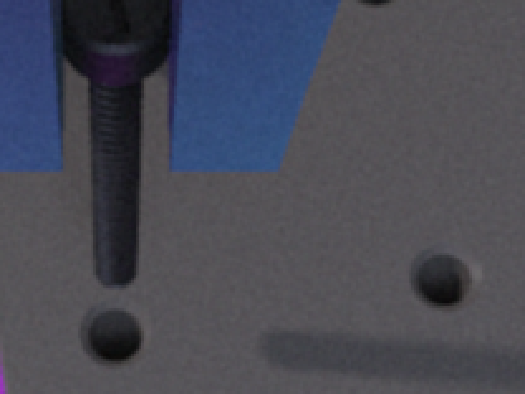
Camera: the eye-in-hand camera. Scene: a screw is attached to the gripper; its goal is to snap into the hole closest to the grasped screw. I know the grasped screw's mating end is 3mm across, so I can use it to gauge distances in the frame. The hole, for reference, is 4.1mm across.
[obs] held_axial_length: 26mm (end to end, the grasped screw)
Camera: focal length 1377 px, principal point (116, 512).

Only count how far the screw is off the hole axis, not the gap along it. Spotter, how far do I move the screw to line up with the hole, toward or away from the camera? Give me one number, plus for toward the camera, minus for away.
+1.3 mm
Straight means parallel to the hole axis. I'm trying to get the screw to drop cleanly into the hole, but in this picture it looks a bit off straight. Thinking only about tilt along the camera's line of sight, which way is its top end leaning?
Away from the camera
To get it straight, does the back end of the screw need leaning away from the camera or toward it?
Toward the camera
